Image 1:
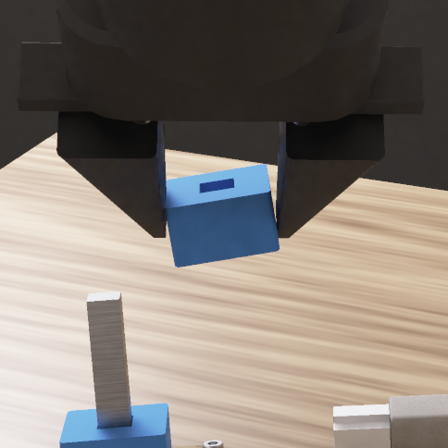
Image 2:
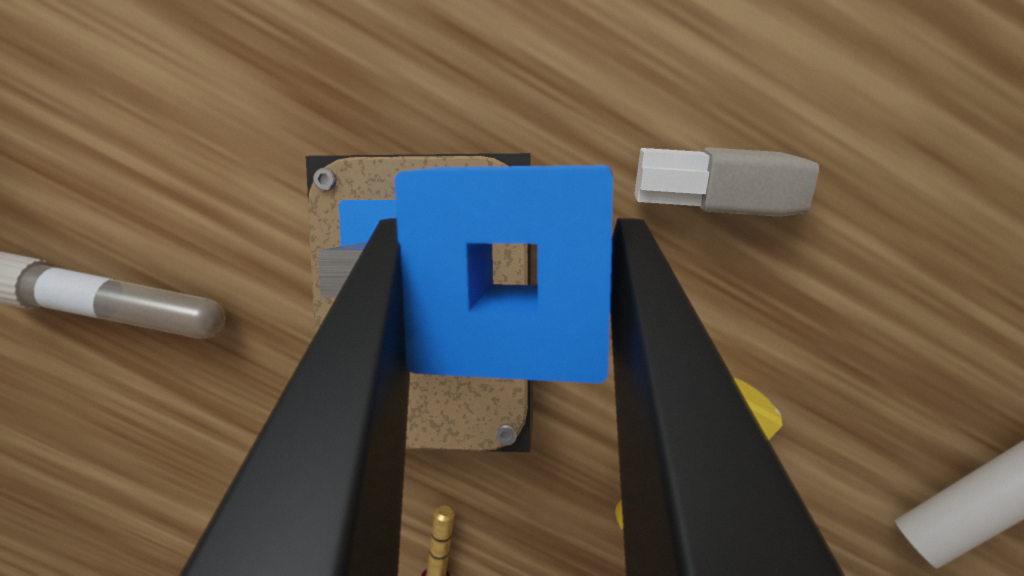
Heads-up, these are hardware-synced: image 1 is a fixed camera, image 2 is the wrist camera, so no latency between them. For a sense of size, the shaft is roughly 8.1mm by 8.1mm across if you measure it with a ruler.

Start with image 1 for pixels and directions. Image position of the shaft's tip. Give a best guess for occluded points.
(103, 296)

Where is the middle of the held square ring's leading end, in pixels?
(226, 243)

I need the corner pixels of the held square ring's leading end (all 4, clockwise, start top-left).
(176, 236), (275, 219), (280, 251), (174, 268)

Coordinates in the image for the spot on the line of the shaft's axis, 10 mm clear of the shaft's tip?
(100, 257)

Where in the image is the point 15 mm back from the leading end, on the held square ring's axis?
(217, 186)

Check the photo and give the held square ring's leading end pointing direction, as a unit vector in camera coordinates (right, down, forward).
[0.15, 0.95, 0.27]

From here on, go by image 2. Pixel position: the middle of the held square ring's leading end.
(521, 256)

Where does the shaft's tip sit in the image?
(342, 274)

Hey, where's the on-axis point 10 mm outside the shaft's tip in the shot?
(317, 281)

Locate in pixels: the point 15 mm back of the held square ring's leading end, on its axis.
(502, 278)

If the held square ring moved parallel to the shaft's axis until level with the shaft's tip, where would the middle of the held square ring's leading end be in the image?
(525, 250)

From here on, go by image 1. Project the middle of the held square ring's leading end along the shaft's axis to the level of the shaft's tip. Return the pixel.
(229, 282)

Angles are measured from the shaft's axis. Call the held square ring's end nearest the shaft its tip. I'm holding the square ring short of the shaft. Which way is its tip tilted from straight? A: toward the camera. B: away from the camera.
B

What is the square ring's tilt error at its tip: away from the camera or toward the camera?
The tip is off by 5° away from the camera.

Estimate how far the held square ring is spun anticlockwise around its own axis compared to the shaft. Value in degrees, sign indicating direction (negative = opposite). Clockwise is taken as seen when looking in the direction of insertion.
0

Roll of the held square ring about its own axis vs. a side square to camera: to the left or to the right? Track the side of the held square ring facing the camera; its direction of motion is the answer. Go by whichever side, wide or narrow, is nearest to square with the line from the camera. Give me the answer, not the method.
Left

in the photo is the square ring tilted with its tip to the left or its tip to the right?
right

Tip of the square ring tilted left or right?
Right

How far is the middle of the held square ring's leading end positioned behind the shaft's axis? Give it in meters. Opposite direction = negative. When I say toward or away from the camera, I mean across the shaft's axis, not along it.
0.0026

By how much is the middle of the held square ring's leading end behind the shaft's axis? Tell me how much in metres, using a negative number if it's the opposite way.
0.0026
